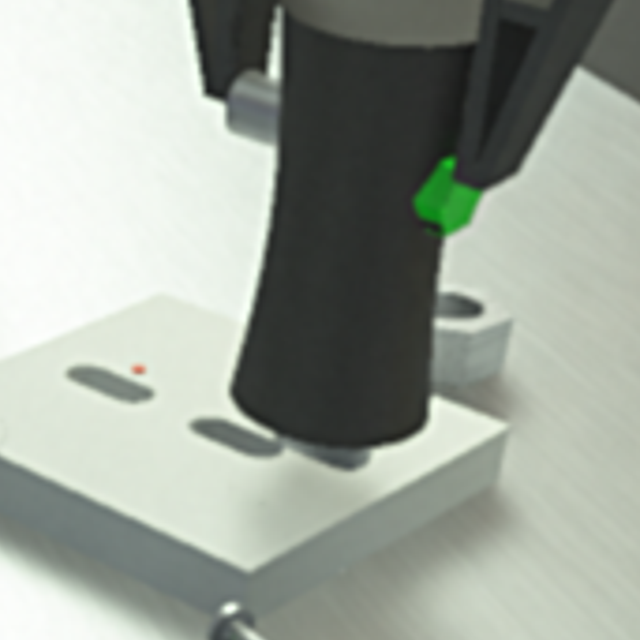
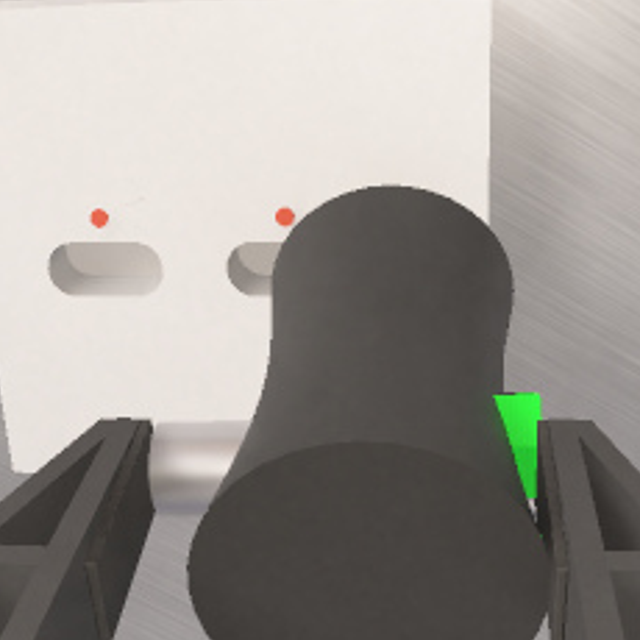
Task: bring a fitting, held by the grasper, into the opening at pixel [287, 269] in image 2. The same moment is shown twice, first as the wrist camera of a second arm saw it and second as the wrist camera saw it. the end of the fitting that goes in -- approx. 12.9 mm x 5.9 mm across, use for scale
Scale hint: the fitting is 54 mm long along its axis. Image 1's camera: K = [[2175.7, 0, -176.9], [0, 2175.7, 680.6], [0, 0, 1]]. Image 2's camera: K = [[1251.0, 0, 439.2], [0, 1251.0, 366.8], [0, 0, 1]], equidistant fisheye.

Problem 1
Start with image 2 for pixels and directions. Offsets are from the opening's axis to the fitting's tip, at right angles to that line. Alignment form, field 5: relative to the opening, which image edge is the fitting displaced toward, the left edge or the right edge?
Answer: Right edge
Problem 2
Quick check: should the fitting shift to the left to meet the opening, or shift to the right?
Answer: It should shift to the left.
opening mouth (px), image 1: [235, 437]
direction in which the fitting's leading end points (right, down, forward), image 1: [0.00, 0.81, 0.59]
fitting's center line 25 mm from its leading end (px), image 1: [351, 259]
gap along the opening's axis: 2.4 mm
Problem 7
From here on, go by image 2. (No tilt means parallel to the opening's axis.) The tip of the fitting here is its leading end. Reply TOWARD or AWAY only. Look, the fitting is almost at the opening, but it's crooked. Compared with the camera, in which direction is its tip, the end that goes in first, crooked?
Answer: TOWARD
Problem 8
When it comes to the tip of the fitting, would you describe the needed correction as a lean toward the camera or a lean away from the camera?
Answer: Away
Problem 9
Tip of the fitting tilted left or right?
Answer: Left
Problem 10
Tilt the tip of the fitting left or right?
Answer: Right
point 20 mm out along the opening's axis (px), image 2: [258, 343]
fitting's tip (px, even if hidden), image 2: [394, 267]
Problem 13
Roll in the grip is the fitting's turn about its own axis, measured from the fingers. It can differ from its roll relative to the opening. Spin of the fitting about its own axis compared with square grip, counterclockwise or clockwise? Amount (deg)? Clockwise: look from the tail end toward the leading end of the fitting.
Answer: 1.6 deg counterclockwise
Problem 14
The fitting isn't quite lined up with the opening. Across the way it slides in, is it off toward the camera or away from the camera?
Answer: toward
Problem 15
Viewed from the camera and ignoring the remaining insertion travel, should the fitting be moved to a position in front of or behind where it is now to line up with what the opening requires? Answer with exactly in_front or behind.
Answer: behind
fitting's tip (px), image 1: [320, 449]
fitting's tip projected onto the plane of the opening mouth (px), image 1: [317, 466]
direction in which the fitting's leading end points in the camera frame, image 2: [0.00, -0.46, 0.89]
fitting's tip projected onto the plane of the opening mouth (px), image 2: [395, 259]
